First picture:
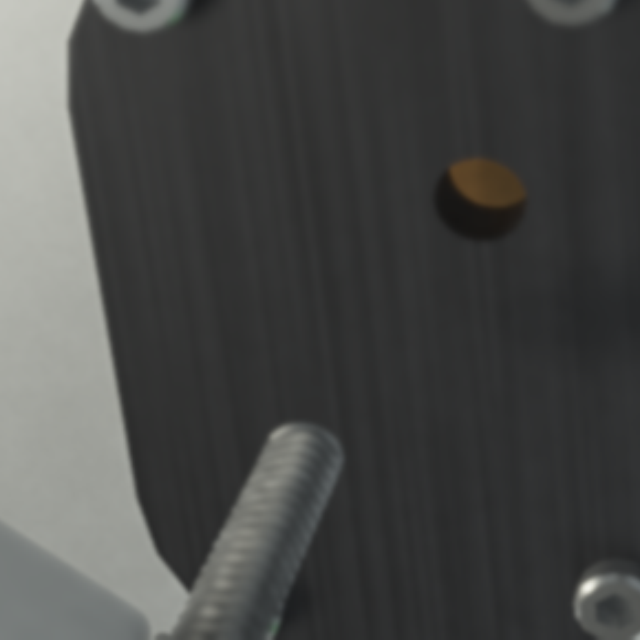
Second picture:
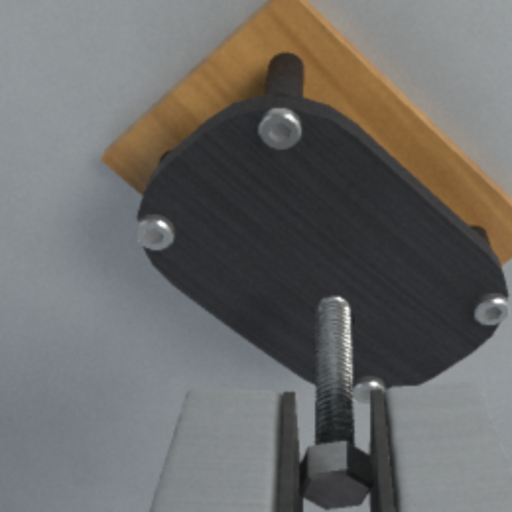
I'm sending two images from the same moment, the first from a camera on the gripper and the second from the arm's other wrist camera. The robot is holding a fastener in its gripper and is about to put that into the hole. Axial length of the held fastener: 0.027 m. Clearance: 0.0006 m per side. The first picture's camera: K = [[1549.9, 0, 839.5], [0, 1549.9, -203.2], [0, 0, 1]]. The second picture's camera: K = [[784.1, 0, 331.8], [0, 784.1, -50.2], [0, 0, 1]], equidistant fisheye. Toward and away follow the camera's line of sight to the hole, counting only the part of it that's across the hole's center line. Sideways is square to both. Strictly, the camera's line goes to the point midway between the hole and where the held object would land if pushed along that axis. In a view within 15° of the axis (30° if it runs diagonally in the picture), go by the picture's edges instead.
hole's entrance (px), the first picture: (480, 200)
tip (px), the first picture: (305, 453)
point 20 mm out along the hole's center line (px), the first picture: (378, 447)
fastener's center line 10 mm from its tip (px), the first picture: (232, 607)
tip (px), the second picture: (333, 307)
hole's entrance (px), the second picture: (335, 320)
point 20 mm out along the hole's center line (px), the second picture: (337, 431)
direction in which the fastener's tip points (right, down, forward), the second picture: [-0.01, -0.27, 0.96]
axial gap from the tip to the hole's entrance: 10 mm
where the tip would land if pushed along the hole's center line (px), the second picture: (332, 257)
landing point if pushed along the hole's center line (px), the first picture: (362, 334)
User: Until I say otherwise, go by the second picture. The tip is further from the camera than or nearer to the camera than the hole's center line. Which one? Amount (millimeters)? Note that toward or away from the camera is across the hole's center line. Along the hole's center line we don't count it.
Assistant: 11 mm nearer
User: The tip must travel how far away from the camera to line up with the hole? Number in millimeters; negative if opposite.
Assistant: 11
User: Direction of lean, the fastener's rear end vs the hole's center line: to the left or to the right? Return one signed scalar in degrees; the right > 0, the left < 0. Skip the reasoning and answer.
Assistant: 0
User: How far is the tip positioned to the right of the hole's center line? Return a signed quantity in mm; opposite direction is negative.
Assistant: 0
